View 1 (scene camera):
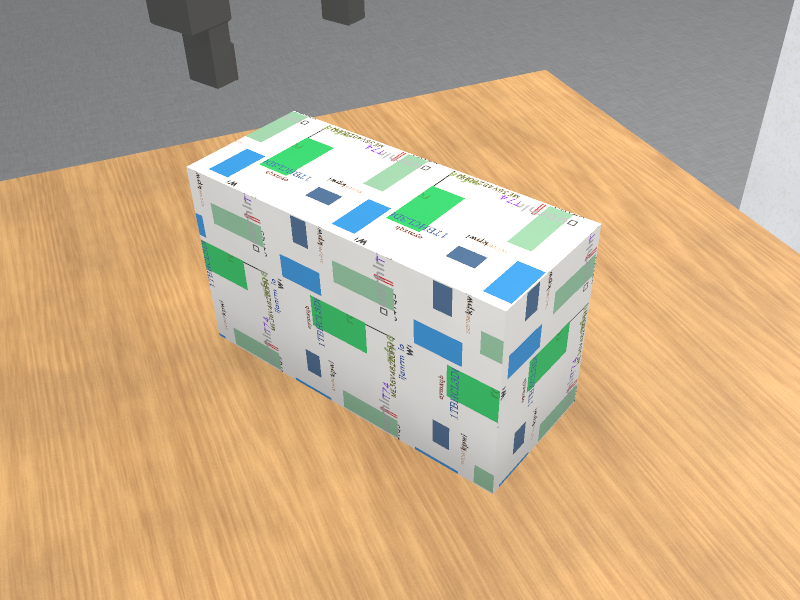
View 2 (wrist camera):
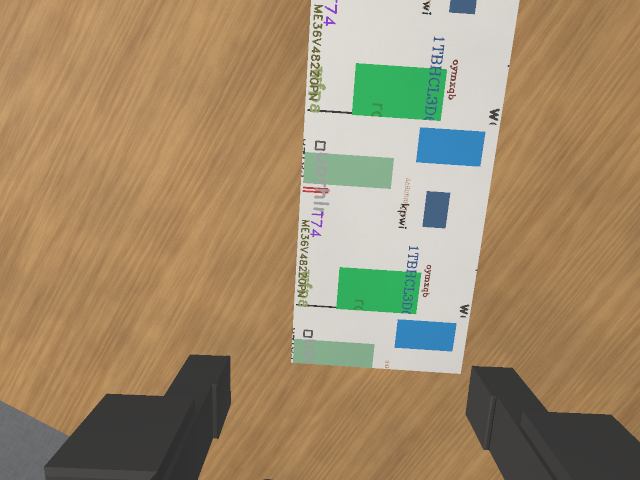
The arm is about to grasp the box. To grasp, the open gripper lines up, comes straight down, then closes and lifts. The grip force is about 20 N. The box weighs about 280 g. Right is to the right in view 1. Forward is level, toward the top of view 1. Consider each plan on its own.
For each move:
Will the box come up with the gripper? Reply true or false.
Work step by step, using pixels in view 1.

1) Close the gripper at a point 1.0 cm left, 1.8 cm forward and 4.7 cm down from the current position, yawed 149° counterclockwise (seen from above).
Open fingertips: [204, 140] and [344, 112]
Their height above the table: 9.5 cm
Way in: clear.
The fingers overlap it by 0.4 cm from their tips.
They meet a corner or a slope.
That's too steep for friction to hold.
Answer: false

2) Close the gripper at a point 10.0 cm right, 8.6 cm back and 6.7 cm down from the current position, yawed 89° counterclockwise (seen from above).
Open fingertips: [453, 255] and [601, 319]
Their height above the table: 7.5 cm
Way in: a finger hits the box at [440, 217].
Answer: false
